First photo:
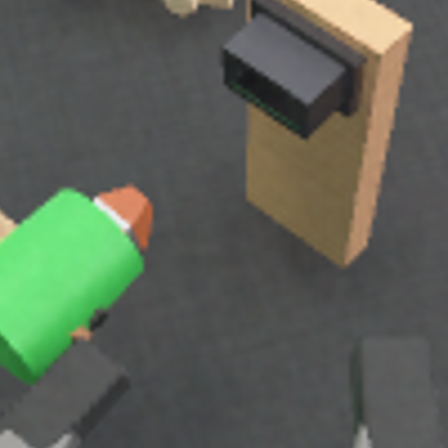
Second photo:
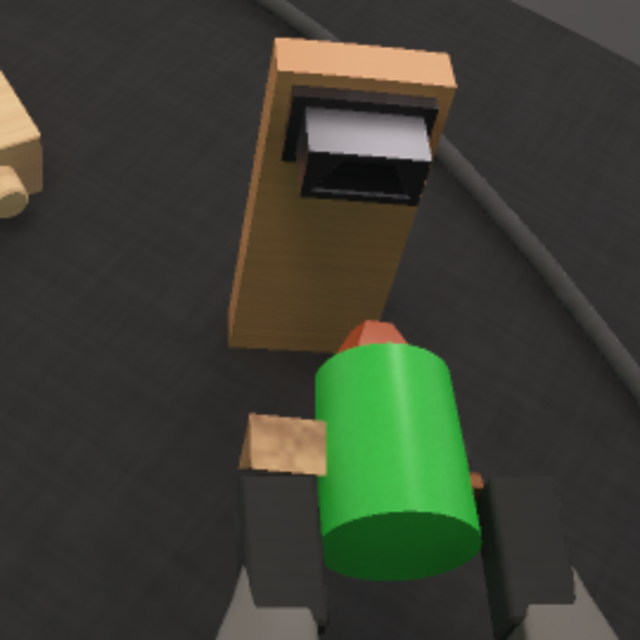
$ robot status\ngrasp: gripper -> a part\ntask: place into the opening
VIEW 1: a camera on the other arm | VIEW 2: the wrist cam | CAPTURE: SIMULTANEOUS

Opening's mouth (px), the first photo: [264, 94]
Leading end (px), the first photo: [139, 196]
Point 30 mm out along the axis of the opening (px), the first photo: [138, 212]
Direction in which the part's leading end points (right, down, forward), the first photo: [0.66, -0.67, 0.34]
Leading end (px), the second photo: [376, 327]
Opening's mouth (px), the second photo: [365, 179]
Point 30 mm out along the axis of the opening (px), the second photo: [386, 342]
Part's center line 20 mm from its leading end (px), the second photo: [390, 458]
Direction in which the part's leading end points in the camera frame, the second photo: [0.01, -0.85, 0.53]
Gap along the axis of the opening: 28.3 mm
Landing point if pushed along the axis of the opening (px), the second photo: [357, 173]
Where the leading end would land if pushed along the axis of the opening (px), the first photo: [258, 86]
